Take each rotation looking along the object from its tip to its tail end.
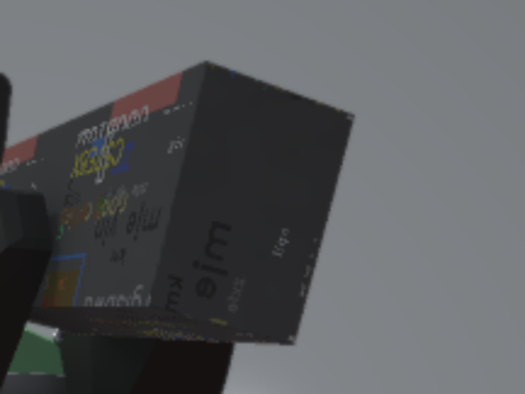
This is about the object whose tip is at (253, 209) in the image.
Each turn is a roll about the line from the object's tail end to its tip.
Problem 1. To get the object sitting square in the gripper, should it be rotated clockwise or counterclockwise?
Counterclockwise
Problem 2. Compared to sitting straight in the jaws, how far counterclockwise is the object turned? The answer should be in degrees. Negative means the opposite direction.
-10
